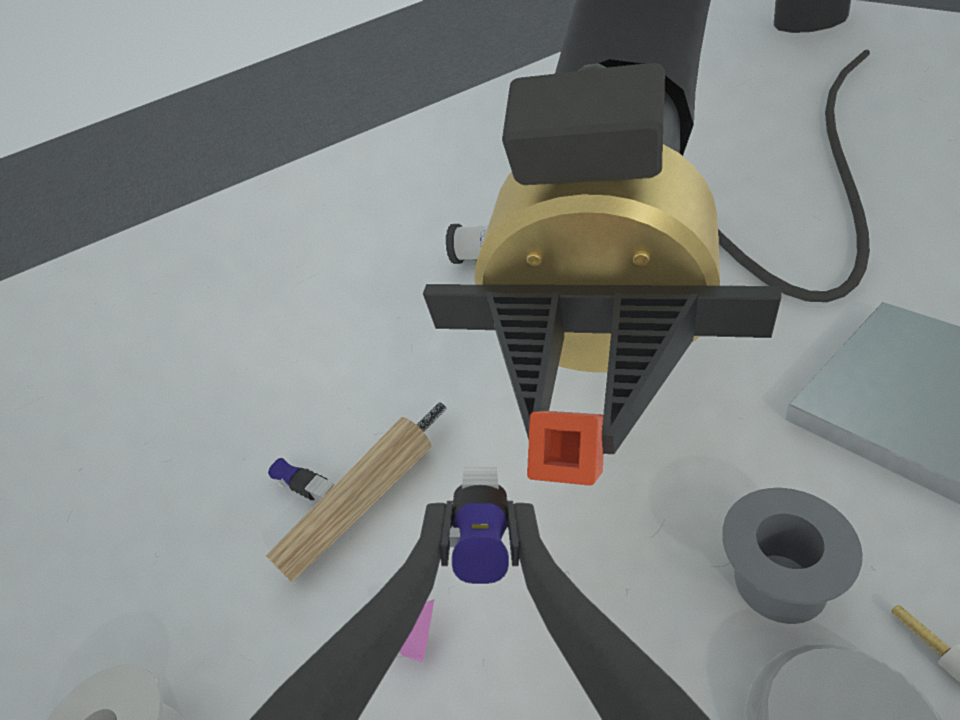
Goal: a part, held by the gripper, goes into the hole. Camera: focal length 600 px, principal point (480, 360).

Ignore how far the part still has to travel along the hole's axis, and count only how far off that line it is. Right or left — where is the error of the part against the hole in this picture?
Left
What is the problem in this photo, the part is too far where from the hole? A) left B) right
A
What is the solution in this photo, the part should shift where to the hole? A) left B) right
B
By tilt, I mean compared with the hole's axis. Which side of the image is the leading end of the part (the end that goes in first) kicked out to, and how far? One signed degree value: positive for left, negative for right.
15.9°
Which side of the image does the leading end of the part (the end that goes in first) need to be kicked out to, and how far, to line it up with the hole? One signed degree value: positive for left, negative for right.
-15.9°
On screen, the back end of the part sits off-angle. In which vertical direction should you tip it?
Up
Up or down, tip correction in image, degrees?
Down 14.4°
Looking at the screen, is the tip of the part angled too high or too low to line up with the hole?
Too high
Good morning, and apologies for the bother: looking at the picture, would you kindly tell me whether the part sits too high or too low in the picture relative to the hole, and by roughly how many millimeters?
Too low, by 9.3 mm
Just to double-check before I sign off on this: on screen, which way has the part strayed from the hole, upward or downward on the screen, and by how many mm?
Downward, 9.3 mm
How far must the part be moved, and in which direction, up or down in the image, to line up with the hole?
9.3 mm up
